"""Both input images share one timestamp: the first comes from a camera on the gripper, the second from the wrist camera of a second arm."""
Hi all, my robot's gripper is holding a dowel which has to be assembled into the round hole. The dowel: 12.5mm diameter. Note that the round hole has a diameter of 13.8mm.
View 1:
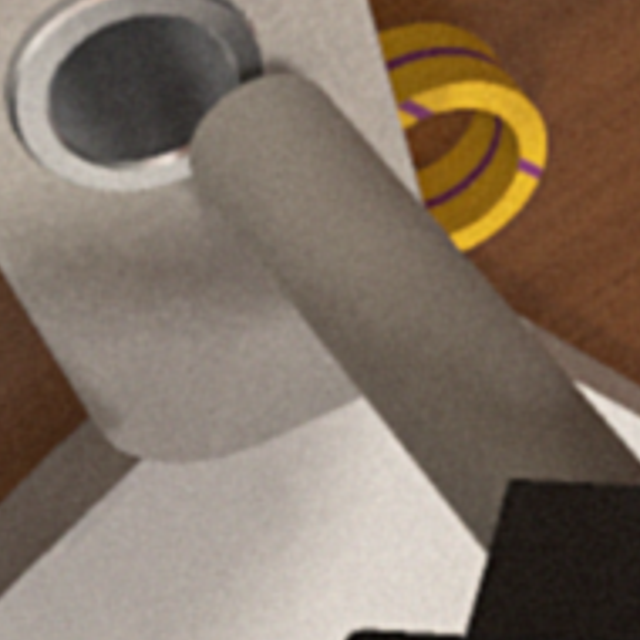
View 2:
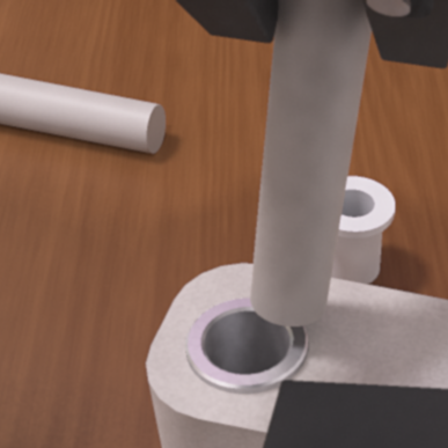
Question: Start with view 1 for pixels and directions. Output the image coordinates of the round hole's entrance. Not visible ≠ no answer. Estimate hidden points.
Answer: (145, 94)
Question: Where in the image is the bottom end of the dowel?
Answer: (262, 138)
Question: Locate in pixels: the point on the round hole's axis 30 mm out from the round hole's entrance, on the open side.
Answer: (289, 357)
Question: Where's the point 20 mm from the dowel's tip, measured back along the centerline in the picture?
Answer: (395, 301)
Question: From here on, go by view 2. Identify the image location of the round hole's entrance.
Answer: (247, 339)
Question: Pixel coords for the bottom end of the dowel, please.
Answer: (288, 300)
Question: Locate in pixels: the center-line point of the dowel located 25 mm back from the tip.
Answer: (305, 172)
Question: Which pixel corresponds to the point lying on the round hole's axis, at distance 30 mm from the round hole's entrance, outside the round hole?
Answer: (236, 197)
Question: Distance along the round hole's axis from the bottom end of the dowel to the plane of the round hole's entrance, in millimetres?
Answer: 3.7 mm
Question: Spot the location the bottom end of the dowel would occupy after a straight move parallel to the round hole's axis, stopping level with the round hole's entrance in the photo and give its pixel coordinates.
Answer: (289, 316)
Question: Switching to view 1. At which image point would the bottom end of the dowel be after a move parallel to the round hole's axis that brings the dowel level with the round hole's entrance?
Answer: (245, 109)
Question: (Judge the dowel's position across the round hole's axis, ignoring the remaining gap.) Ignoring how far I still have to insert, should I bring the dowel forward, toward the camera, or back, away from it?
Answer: I should bring it forward.
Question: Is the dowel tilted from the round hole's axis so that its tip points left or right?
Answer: Left
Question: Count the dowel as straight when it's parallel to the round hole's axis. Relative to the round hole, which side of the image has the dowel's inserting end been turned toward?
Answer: Left
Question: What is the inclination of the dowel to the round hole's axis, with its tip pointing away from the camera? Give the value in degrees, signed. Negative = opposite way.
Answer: -5
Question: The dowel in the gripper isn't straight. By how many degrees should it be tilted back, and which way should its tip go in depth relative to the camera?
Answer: 5°, tip away from the camera
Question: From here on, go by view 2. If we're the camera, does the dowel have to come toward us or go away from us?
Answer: toward us
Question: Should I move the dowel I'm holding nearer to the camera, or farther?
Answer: I should move it nearer.
